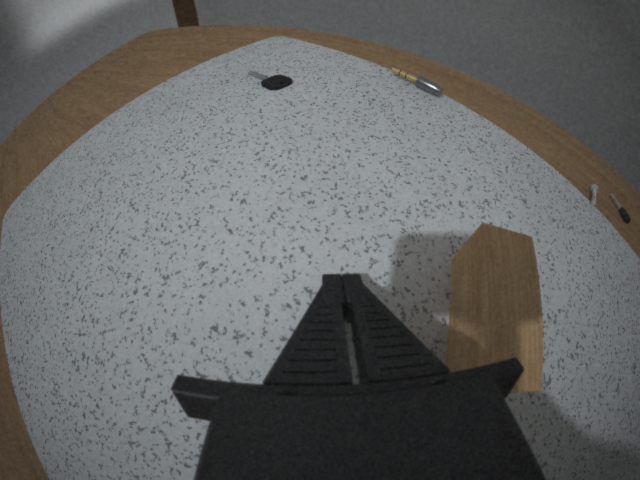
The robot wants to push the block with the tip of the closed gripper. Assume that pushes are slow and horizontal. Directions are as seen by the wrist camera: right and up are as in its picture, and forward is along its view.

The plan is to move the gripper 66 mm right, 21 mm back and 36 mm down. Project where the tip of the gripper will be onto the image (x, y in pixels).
(491, 364)

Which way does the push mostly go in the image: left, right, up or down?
right

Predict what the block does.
It slides, and turns counterclockwise by about 50° (seen from above).
